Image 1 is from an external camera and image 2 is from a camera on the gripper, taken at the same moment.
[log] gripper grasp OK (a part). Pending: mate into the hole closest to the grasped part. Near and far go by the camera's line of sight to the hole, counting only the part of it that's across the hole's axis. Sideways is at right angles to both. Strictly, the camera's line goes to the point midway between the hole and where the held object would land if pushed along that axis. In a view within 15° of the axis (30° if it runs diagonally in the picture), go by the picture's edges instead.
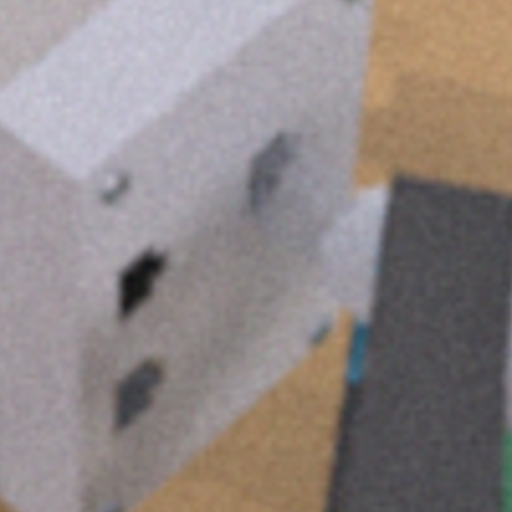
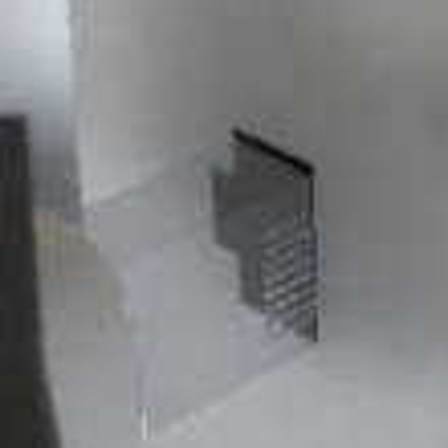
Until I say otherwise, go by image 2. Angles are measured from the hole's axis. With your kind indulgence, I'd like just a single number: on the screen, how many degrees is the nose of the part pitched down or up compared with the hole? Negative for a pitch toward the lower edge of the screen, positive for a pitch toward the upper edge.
+2°
